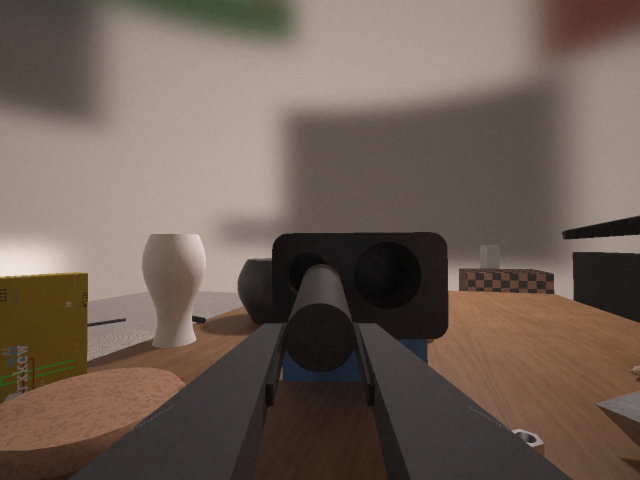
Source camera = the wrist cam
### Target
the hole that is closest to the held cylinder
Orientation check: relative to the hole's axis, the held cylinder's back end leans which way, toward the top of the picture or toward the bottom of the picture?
down
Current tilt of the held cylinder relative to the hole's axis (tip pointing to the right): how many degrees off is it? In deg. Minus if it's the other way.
-2
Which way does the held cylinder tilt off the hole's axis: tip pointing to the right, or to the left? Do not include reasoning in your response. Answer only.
left
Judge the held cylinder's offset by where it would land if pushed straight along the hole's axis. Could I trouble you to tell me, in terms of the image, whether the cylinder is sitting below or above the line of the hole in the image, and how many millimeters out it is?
Below, 4.1 mm
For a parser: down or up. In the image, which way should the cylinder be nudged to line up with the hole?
up
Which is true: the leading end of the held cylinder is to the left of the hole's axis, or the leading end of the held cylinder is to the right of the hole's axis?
right
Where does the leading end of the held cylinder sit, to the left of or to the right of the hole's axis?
right
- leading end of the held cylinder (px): (321, 283)
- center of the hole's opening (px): (307, 275)
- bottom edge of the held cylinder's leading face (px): (321, 301)
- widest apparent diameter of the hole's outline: 39 px
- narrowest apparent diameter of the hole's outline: 39 px
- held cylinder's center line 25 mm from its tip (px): (321, 293)
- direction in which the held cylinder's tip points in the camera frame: [0.01, -0.07, 1.00]
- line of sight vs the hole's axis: 7 deg
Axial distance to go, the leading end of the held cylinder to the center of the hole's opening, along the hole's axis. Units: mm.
Can't tell exactly when looking along the axis: probably 0 to 10 mm. A side view would settle it.
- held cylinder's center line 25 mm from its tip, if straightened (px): (320, 288)
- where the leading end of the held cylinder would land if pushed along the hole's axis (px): (321, 282)
